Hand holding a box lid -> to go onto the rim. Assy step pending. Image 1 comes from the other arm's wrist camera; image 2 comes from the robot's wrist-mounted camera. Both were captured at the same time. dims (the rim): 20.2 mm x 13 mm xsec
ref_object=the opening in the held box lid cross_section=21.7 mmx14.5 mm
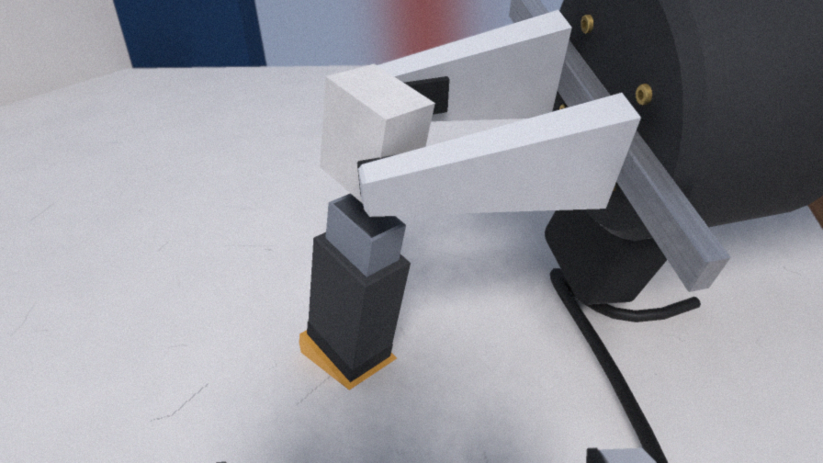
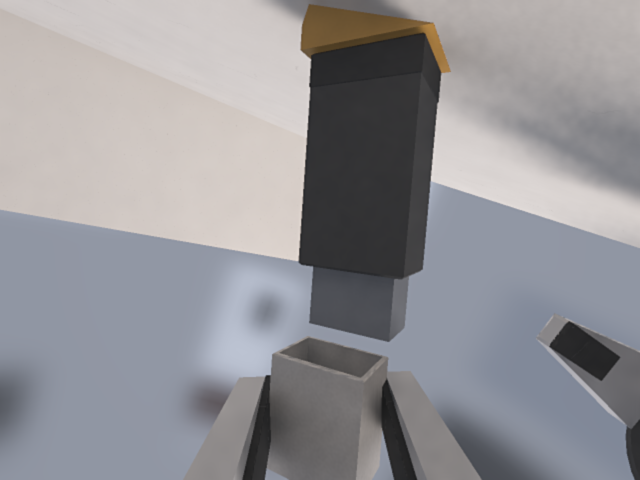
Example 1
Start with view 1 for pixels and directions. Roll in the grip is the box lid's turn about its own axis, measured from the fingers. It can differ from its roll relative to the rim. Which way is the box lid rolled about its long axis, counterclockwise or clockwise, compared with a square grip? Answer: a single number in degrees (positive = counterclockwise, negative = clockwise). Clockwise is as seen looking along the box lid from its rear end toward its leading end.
29
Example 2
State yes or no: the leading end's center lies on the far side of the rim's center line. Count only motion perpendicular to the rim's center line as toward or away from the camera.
Yes
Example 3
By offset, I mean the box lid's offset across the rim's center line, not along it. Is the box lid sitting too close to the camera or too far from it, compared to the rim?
Too far
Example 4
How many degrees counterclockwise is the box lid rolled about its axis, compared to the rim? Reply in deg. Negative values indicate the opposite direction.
0
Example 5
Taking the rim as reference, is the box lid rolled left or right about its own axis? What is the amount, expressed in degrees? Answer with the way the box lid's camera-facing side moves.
0 deg
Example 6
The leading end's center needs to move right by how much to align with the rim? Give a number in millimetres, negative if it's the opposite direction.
1.2
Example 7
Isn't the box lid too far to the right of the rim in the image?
No
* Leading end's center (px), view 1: (367, 180)
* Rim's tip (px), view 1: (367, 213)
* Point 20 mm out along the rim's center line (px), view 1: (375, 157)
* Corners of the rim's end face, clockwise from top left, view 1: (328, 202), (362, 188), (406, 225), (372, 241)
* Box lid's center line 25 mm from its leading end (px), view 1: (377, 103)
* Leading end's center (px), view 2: (331, 354)
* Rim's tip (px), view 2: (357, 325)
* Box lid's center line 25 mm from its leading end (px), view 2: (324, 451)
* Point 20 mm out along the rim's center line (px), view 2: (351, 403)
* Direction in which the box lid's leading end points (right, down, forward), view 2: [0.07, -1.00, -0.06]
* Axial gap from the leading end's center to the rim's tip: 7.7 mm
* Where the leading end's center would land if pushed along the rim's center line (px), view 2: (333, 324)
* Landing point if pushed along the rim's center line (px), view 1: (364, 200)
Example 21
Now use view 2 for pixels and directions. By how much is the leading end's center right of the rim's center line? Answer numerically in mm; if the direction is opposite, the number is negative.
-5.8
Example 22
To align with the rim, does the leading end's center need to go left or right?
Right
